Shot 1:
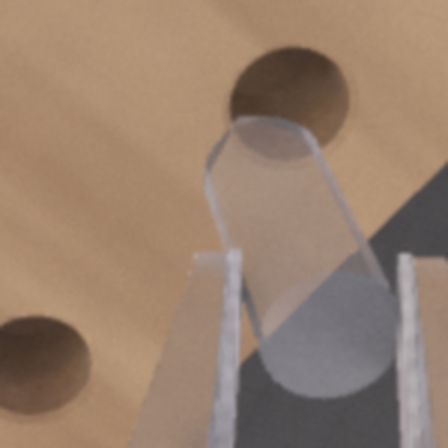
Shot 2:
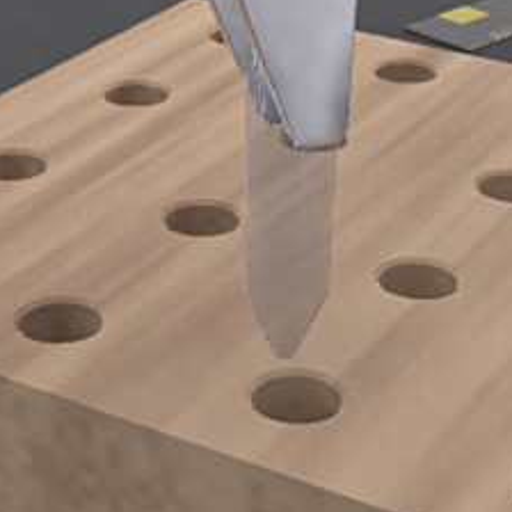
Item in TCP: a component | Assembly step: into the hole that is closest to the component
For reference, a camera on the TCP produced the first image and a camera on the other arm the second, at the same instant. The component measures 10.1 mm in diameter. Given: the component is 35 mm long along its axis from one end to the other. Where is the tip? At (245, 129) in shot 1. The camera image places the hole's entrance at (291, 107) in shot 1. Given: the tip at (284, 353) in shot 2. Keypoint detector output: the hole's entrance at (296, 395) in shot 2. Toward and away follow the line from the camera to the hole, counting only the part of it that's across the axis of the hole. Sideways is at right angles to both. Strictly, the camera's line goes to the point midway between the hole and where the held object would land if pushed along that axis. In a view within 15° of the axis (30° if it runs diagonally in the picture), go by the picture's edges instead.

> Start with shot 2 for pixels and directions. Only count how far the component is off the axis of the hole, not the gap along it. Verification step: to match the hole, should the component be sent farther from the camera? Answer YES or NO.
NO

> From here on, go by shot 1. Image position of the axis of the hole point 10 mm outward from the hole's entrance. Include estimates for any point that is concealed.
(314, 154)

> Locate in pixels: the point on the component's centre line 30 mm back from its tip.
(316, 299)

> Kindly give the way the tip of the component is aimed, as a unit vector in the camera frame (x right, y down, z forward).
[-0.18, -0.49, 0.85]

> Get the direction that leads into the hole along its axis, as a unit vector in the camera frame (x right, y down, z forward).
[-0.18, -0.49, 0.85]

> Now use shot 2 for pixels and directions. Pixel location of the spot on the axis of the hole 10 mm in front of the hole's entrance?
(299, 322)

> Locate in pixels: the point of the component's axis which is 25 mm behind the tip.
(290, 160)

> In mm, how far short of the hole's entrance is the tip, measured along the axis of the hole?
3.1 mm

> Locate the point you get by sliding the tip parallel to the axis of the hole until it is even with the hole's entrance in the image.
(283, 375)

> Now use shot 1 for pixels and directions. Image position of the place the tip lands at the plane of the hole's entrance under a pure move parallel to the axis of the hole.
(239, 115)

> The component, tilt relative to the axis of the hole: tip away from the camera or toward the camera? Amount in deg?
0 degrees
